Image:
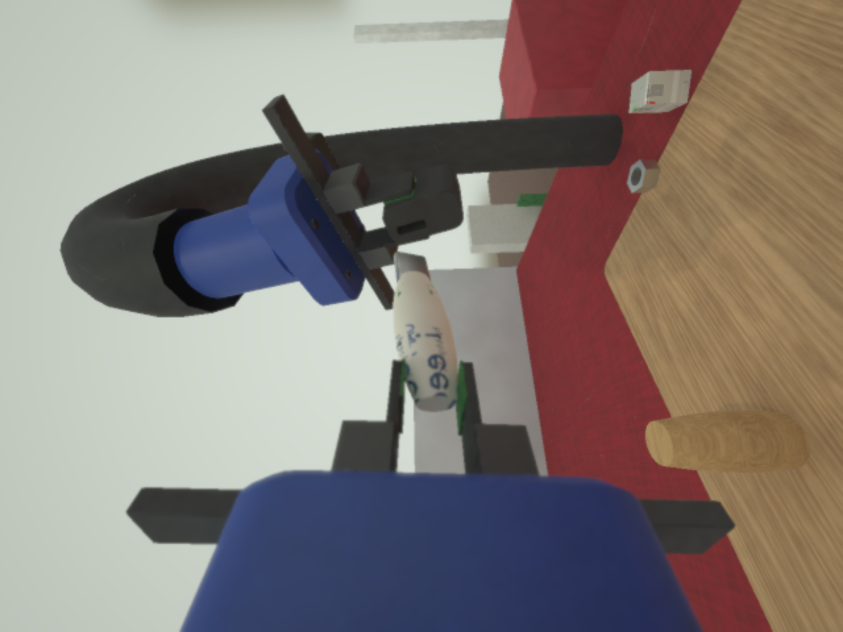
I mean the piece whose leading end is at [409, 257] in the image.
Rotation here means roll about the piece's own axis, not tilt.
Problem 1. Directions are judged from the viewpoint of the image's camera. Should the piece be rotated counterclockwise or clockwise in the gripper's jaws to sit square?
Counterclockwise
